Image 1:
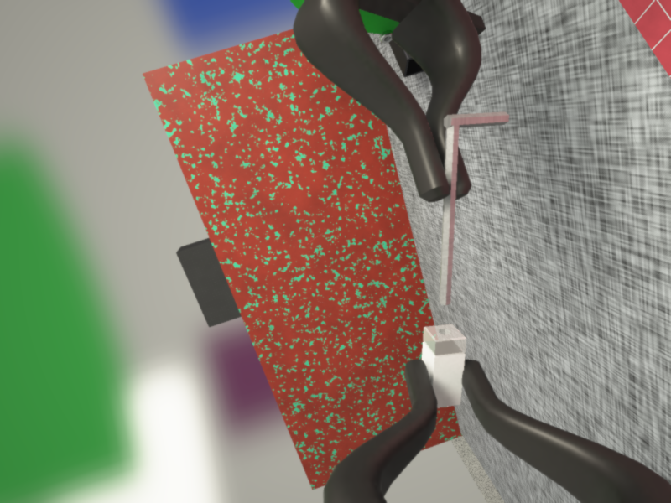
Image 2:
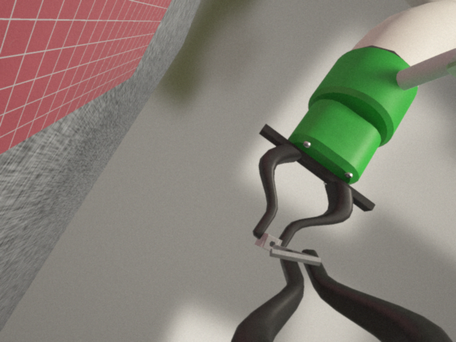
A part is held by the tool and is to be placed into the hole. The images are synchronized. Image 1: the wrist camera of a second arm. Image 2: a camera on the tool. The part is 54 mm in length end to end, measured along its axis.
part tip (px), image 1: (444, 303)
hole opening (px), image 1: (444, 331)
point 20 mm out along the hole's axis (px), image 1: (449, 269)
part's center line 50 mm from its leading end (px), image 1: (452, 129)
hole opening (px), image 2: (272, 244)
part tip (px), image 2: (275, 247)
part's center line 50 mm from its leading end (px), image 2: (312, 260)
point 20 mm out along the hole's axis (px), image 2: (282, 247)
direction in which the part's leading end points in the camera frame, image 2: [-0.14, 0.16, 0.98]
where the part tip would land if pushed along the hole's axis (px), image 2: (271, 246)
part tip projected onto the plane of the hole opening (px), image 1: (442, 329)
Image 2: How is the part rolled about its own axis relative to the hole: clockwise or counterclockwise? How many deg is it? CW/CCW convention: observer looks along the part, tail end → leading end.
Unclear from this view: somewhere between 2° clockwise and 27° counterclockwise. A closer look or another angle would help.
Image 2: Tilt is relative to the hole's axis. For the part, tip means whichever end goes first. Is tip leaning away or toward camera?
toward
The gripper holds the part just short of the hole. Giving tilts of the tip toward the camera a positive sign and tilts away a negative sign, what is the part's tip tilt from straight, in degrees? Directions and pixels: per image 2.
+2°
